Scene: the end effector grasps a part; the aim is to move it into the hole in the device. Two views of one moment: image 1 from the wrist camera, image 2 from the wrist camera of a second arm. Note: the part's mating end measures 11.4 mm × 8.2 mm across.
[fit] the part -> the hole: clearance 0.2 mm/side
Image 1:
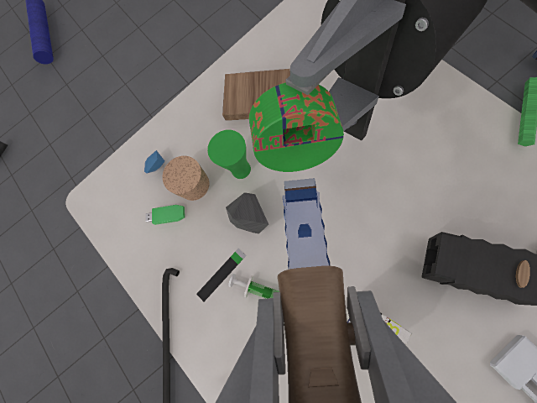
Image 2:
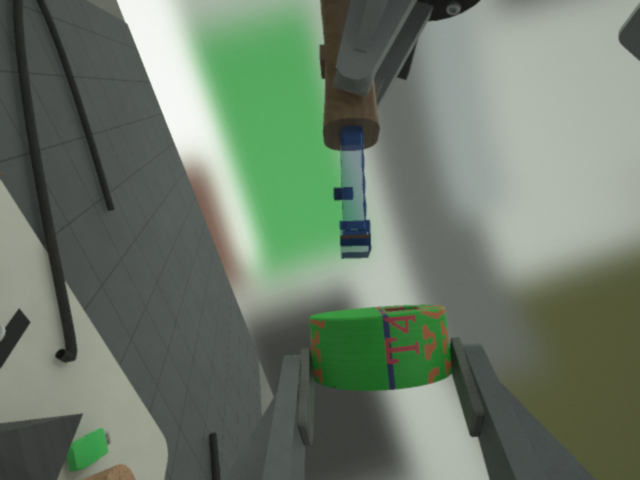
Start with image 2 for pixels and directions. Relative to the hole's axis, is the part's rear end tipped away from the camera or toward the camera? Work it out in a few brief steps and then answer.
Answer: If it were straight, the part would be seen about 94° from end-on
It's seen about 99° from end-on
Its rear end leans 99 - 94 = 5° away from the camera, so its leading end points toward the camera
So: Away
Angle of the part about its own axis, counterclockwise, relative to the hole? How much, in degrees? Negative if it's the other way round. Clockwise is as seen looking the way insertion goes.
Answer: 2
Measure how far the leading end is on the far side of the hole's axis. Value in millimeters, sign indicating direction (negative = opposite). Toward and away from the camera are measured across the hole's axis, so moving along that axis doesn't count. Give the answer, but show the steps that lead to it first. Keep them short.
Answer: Image 2: leading end at [355, 255], hole at [401, 308]
Image 1: leading end at [299, 185], hole at [298, 134]
Let g be the gap along the axis, d the offset away from image 2's camera, and s the offset to the right in image 2
s ≈ -10.9 mm
In image 2 it looks 15.5 mm out along the axis: 1.0 g + 0.07 d = 15.5
In image 1 it looks -4.2 mm across the axis (right is positive): -0.98 d + 0.22 s = -4.2
Solving: g = 15.4 mm, d = 1.8 mm
So: 1.8
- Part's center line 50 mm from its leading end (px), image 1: [315, 321]
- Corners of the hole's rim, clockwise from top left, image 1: [283, 129], [315, 124], [313, 139], [283, 144]
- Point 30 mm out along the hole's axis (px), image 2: [389, 198]
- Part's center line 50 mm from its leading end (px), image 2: [349, 92]
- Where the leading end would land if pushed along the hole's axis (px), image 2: [360, 311]
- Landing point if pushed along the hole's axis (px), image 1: [292, 153]
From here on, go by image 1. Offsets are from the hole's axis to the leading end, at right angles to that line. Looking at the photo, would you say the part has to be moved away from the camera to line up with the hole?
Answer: No
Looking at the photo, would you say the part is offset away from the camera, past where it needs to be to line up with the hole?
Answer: Yes
